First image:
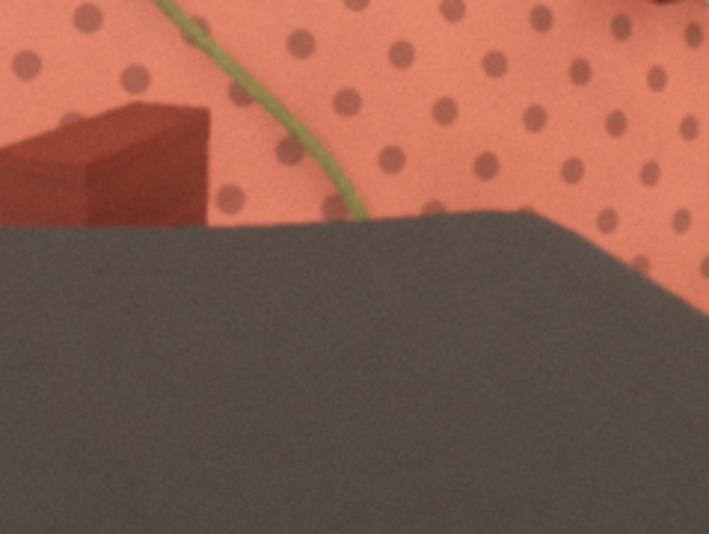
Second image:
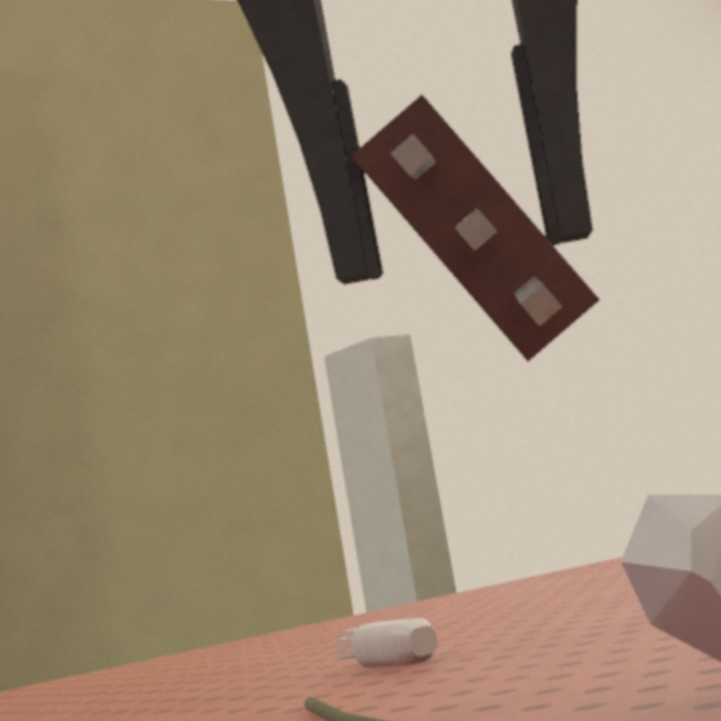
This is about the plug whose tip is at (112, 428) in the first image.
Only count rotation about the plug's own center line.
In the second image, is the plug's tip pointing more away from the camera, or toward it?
Toward
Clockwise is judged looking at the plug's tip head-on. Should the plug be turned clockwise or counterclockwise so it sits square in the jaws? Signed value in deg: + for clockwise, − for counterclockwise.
+30
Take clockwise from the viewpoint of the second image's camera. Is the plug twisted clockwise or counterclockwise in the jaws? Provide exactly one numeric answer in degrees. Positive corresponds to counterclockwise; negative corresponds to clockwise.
+30
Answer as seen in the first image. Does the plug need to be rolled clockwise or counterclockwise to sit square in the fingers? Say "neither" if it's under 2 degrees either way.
Counterclockwise
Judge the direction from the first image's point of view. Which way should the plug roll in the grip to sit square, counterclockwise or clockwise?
Counterclockwise
